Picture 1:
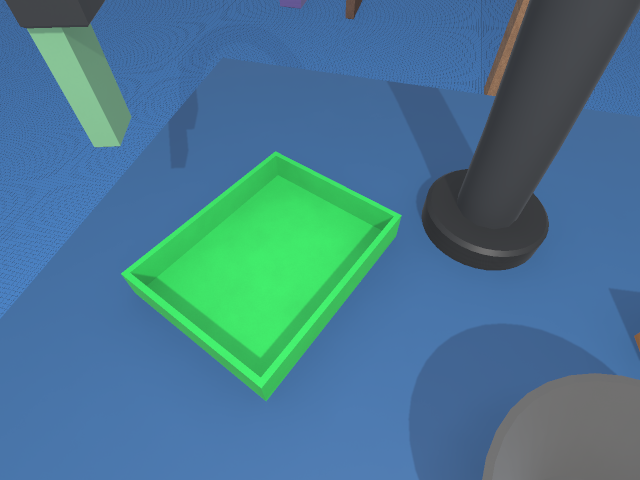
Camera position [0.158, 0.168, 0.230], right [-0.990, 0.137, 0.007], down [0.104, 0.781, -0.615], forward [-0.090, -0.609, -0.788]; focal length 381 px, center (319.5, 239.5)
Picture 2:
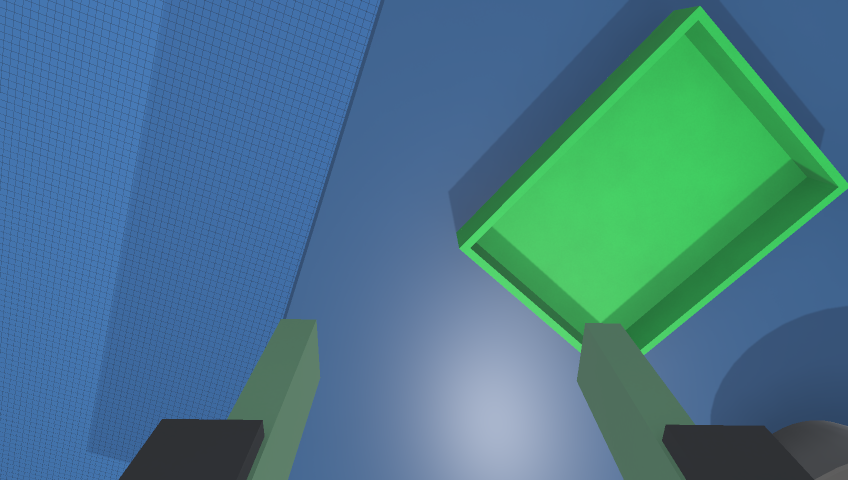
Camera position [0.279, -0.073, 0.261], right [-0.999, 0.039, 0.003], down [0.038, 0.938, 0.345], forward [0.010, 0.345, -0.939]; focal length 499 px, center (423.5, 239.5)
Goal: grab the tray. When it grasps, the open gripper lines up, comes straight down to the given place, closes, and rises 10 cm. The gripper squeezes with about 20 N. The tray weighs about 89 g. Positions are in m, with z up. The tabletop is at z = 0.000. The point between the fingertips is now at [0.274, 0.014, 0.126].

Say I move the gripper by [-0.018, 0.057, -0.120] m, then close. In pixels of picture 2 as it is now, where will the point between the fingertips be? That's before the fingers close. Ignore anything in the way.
[471, 318]

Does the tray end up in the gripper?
No
